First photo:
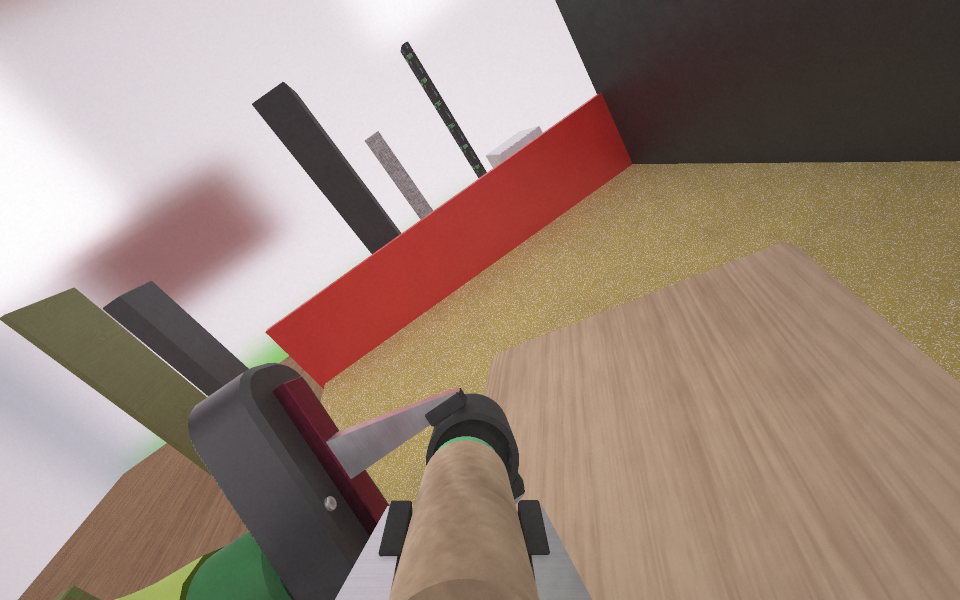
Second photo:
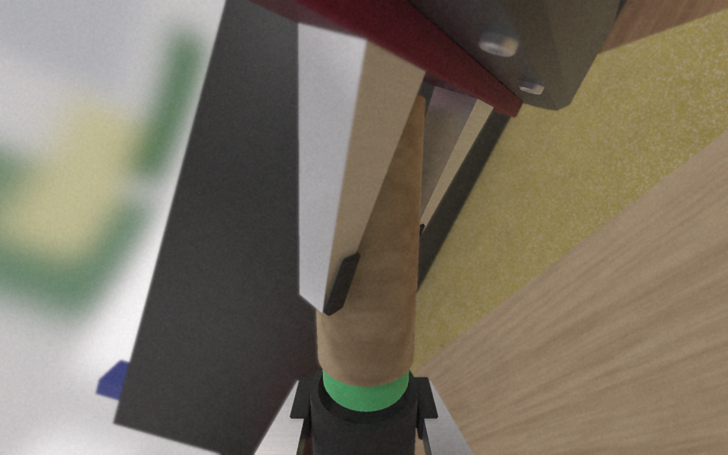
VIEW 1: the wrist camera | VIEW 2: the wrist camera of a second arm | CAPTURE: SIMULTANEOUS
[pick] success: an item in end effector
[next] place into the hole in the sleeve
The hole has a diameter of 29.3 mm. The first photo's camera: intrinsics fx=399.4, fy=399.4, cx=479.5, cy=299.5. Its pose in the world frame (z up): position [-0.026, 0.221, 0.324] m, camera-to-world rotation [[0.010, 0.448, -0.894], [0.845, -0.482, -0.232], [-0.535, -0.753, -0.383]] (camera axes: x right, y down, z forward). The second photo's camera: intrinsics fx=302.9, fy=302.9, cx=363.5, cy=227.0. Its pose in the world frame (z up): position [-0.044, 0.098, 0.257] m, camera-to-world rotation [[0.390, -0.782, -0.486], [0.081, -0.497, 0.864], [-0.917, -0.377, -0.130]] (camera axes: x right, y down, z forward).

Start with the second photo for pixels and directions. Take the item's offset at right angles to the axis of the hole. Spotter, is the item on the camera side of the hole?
Yes
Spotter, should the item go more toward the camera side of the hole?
No
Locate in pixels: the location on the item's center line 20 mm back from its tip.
(365, 319)
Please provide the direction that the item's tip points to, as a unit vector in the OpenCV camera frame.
[0.00, 0.97, 0.24]
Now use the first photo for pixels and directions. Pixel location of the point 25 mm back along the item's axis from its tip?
(465, 506)
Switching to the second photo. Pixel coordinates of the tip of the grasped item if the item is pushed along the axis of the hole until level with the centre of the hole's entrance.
(365, 392)
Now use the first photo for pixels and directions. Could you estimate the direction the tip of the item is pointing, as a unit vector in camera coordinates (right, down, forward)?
[-0.03, 0.04, 1.00]
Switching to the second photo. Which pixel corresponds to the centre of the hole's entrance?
(364, 384)
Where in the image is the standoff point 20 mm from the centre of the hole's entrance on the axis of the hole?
(364, 329)
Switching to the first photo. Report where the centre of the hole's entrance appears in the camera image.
(472, 459)
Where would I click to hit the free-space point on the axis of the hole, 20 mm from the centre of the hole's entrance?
(473, 482)
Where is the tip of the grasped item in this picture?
(465, 472)
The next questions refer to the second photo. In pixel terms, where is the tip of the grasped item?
(365, 378)
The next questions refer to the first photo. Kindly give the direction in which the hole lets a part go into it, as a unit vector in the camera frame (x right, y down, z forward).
[-0.03, 0.04, 1.00]
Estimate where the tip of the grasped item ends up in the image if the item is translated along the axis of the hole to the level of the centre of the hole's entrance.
(465, 466)
